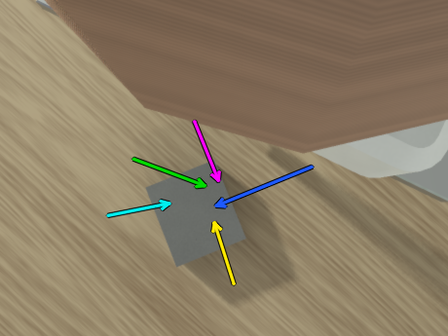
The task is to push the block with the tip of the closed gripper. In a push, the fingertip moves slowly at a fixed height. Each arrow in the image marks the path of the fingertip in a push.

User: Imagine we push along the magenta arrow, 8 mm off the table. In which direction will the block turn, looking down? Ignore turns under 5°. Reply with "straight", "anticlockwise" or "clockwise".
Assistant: clockwise
